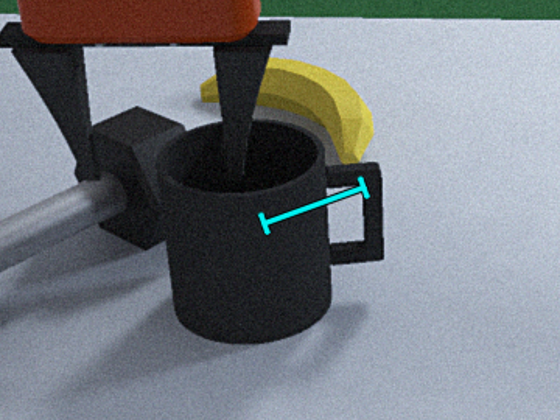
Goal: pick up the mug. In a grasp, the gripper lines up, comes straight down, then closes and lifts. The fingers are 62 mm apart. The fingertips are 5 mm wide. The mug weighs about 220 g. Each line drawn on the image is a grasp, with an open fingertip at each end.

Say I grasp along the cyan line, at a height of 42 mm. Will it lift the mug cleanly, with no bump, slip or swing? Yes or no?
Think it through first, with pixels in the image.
Open fingertips: (264, 223) and (363, 187)
Way in: clear.
The fingers overlap it by 42 mm from their tips.
Width at the pads: 3 mm
Once gripped, the pads press on it head-on.
Weight: about 220 g
Center of mass: (259, 240), 34 mm horizontally from the middle of where it's gripped
The pads can hold that.
Answer: Yes
